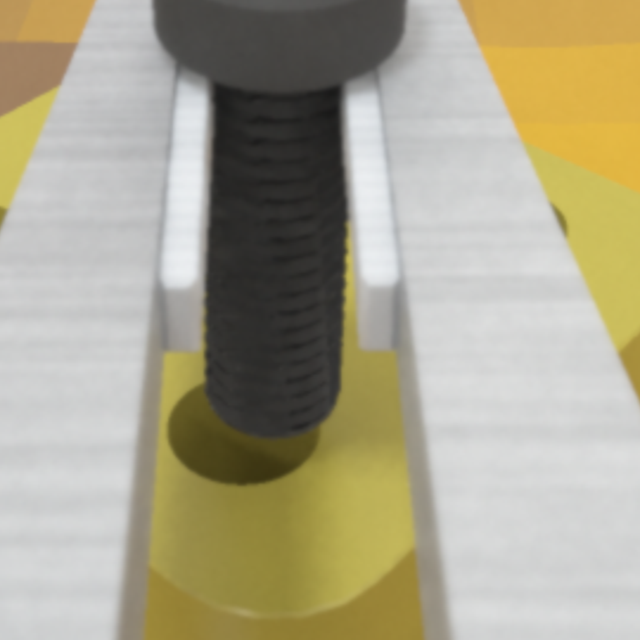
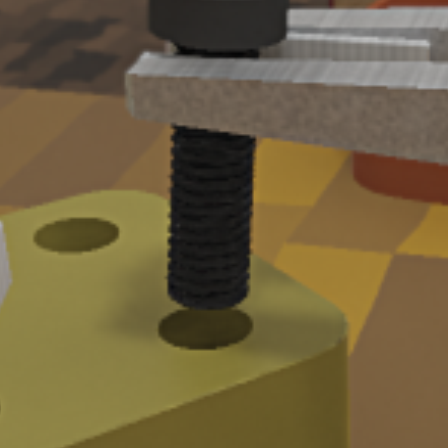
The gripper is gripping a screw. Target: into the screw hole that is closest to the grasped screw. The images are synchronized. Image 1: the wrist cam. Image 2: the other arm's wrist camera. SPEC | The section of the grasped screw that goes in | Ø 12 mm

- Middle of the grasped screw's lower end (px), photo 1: (272, 390)
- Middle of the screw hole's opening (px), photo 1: (243, 427)
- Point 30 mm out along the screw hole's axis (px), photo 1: (235, 144)
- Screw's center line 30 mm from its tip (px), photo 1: (277, 114)
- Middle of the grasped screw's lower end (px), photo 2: (207, 293)
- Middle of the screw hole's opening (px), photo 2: (205, 326)
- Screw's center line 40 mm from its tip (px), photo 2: (218, 21)
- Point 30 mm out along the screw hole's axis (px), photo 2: (196, 128)
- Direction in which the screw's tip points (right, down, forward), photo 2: [-0.09, 0.92, 0.39]
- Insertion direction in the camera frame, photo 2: [-0.01, 0.91, 0.40]
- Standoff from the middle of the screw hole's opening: 4.0 mm
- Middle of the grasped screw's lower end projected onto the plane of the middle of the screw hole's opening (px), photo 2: (208, 318)
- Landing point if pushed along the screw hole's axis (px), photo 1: (273, 424)

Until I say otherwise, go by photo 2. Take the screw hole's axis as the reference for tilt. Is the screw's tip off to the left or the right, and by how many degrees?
The left, 4.2°

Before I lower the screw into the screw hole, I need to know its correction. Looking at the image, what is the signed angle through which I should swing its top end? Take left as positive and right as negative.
4.2°

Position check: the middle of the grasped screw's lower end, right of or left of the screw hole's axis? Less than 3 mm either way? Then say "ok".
ok

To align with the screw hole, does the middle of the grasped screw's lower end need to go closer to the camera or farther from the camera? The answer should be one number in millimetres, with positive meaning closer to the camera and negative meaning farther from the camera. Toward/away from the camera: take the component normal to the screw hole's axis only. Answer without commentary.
+2.6

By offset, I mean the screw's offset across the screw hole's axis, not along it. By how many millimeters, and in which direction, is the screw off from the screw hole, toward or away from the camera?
2.6 mm away from the camera
